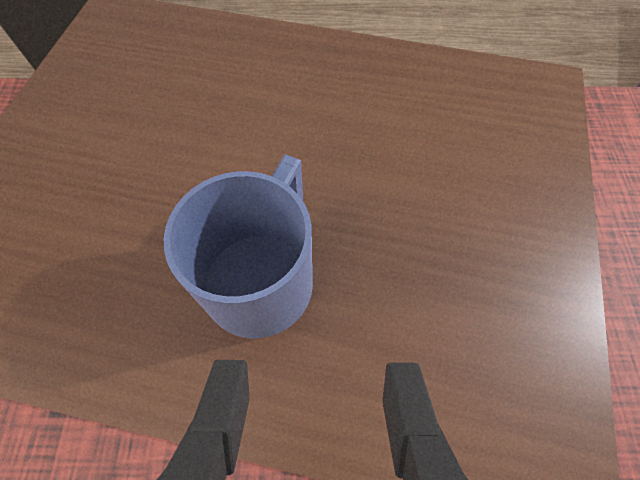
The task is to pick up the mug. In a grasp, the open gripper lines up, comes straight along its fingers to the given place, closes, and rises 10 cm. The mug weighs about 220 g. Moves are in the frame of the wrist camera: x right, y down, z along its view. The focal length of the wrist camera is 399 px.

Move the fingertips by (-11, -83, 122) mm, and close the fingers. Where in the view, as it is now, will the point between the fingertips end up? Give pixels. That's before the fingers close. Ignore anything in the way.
(299, 163)

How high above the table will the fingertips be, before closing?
97 mm

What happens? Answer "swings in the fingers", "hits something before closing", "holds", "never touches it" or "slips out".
never touches it
